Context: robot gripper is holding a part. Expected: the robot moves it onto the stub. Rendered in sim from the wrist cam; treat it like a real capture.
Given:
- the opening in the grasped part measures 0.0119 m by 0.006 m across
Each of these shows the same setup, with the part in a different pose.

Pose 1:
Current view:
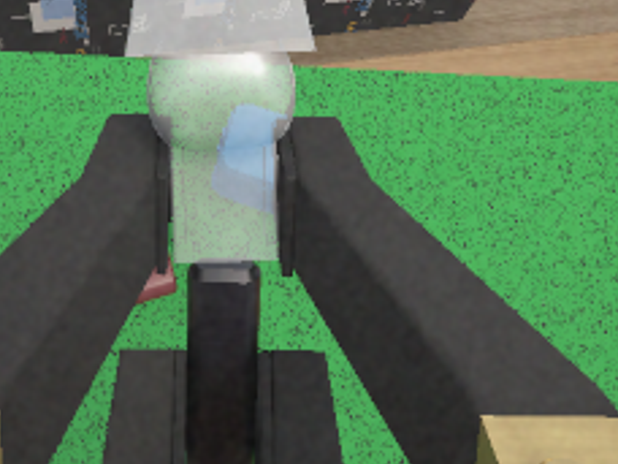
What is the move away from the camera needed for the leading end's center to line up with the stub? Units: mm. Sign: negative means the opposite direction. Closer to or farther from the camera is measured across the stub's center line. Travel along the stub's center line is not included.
+1.7
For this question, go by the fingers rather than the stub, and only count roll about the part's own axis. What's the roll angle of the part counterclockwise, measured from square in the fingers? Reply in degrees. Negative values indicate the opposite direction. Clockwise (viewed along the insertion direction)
0
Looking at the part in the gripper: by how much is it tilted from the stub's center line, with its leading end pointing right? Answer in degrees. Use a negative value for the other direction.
+3

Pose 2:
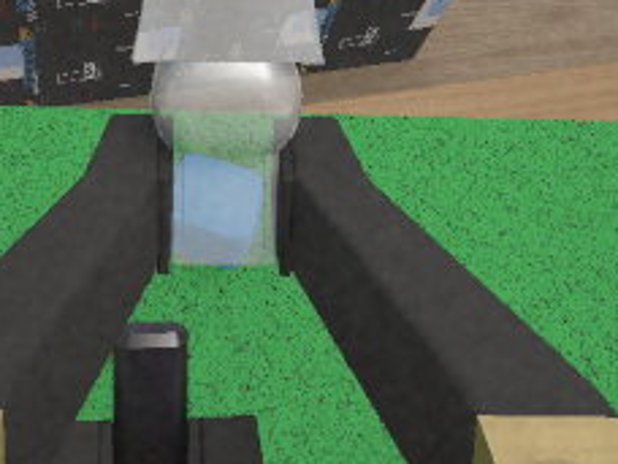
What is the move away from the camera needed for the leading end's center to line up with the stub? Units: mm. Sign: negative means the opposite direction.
-3.2
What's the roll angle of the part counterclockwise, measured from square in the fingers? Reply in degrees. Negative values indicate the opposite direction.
0

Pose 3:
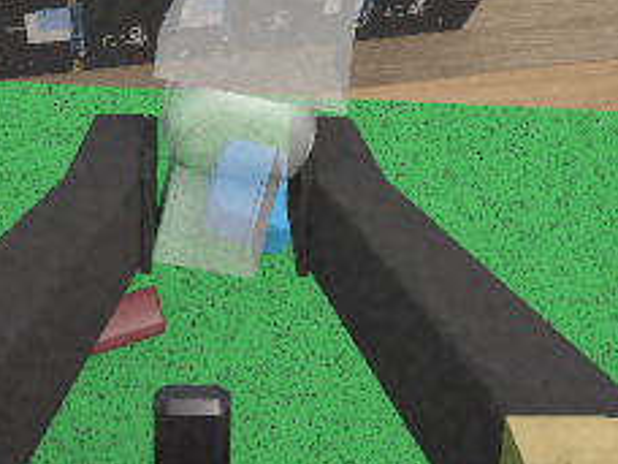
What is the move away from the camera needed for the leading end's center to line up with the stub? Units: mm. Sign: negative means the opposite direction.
-11.9
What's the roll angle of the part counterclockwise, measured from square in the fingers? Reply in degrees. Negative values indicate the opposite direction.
0
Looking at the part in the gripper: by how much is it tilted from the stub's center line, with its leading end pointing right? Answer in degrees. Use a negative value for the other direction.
-11

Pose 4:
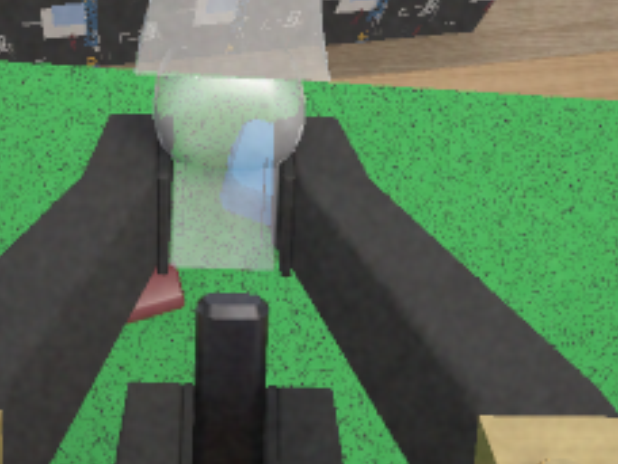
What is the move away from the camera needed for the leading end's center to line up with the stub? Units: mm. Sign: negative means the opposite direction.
+0.1
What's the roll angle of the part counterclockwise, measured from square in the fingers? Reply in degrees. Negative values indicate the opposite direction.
0
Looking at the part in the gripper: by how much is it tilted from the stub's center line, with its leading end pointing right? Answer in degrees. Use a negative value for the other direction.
-1

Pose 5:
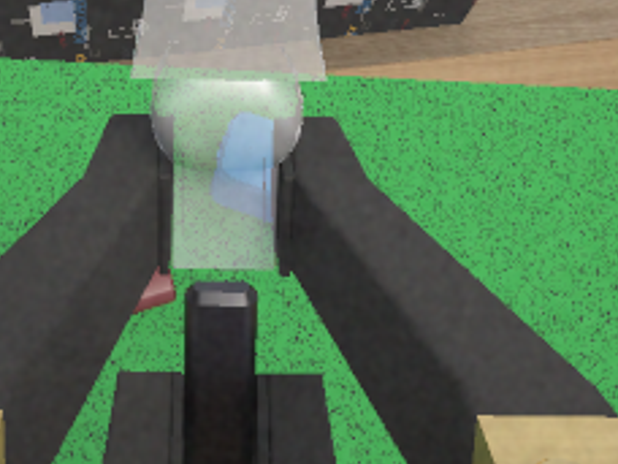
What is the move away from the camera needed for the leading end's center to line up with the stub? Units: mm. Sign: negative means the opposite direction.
0.0
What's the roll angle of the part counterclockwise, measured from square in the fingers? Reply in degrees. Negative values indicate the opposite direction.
0
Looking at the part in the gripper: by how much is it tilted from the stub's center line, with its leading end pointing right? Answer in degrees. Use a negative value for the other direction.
0

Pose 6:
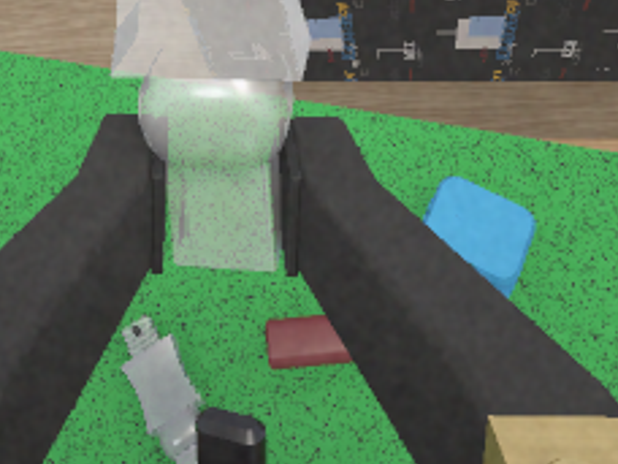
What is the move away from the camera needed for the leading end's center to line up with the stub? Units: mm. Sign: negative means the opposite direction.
-2.0
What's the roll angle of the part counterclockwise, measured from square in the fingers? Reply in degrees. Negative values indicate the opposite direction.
-13
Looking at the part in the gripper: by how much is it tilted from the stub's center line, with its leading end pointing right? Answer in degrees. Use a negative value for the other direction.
+3

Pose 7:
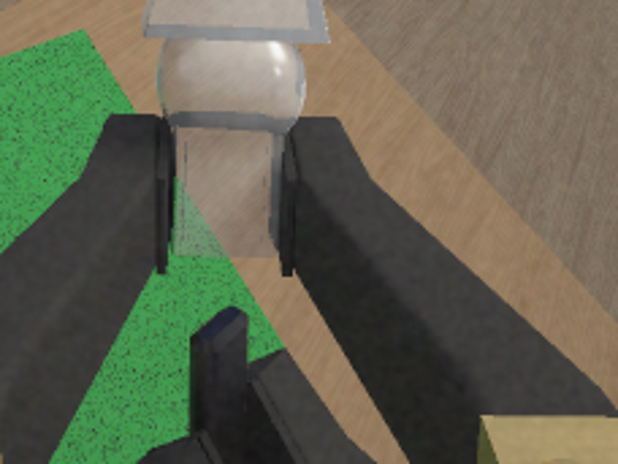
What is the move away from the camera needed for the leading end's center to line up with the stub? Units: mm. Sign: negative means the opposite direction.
+0.4
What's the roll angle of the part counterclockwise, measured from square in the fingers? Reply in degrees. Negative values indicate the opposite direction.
+6
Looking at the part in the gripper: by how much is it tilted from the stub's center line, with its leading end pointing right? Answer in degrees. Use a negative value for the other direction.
-1

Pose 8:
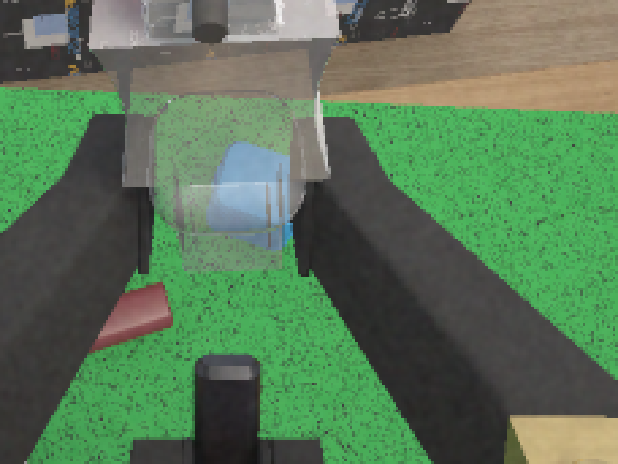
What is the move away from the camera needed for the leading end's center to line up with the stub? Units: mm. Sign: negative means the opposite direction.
+1.9
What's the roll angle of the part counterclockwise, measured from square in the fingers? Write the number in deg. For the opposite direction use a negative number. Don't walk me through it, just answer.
+1
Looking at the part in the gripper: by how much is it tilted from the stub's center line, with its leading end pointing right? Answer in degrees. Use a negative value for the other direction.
+3
